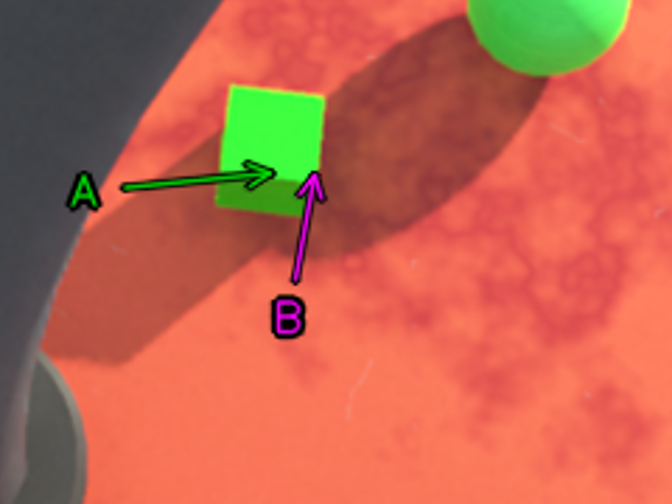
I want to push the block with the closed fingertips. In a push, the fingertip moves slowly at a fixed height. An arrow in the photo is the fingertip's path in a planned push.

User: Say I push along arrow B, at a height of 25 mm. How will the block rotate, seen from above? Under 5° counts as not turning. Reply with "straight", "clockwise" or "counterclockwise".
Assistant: counterclockwise
